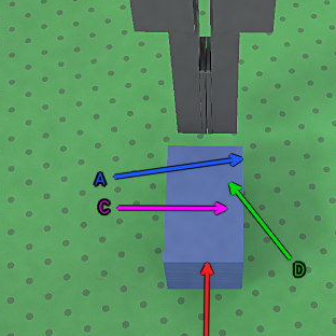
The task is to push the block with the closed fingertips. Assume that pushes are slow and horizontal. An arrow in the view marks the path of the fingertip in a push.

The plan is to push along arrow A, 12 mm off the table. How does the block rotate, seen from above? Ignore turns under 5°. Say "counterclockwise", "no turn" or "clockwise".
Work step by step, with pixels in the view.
The push goes from [115, 176] to [240, 159].
In the view, it goes mostly right.
The center of mass is at [205, 217].
The push's line passes above the center of mass.
Pushing right, above the center of mass, turns it clockwise.
Answer: clockwise
